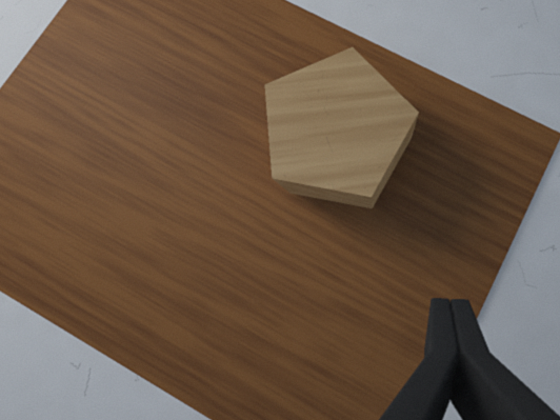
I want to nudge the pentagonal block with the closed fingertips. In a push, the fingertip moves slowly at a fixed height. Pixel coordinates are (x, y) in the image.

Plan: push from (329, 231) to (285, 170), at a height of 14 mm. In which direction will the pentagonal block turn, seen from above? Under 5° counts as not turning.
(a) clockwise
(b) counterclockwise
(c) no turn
a
